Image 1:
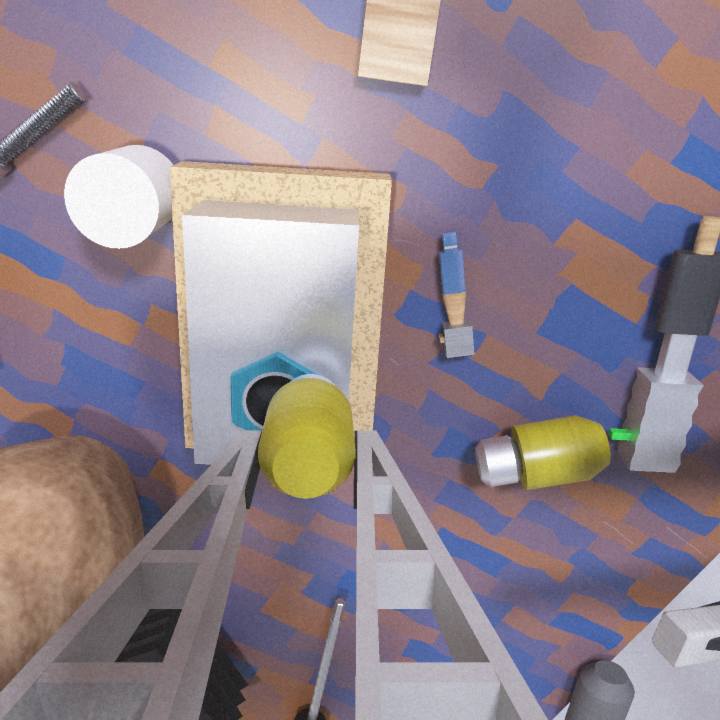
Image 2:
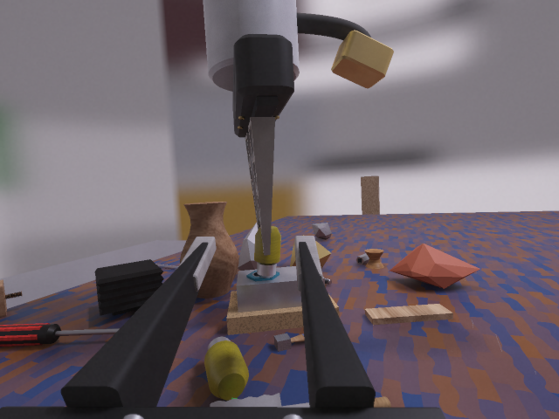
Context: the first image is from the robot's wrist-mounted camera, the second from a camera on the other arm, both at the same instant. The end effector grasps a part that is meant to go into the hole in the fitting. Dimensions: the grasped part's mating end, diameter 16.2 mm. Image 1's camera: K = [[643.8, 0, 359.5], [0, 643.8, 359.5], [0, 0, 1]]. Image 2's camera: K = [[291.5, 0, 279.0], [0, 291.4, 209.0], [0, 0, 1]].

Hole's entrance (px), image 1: [276, 402]
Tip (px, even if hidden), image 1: [311, 398]
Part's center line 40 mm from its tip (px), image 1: [306, 464]
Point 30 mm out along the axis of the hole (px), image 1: [261, 460]
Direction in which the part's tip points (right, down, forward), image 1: [-0.04, -0.30, 0.95]
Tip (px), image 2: [266, 275]
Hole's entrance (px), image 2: [263, 273]
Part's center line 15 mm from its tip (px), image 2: [267, 258]
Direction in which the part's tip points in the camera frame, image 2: [-0.05, 0.99, 0.10]
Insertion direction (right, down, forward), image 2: [0.06, 1.00, 0.07]
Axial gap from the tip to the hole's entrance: 0.8 mm
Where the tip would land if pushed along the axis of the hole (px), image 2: [266, 276]
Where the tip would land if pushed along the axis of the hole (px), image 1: [311, 397]
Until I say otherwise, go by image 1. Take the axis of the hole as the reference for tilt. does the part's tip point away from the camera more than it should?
yes
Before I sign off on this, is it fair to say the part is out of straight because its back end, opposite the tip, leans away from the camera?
No
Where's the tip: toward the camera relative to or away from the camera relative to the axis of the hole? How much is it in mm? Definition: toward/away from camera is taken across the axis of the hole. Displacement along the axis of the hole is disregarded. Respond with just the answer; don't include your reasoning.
Toward, 3.8 mm
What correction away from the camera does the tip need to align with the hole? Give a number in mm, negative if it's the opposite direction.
3.8
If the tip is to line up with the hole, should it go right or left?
Left
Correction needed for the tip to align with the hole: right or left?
Left
